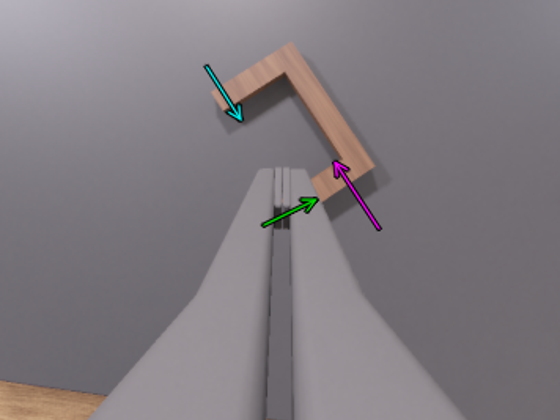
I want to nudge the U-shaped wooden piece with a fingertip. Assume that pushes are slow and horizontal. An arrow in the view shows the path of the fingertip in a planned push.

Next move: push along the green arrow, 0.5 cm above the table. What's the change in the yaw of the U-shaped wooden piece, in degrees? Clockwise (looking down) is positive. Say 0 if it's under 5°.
-15
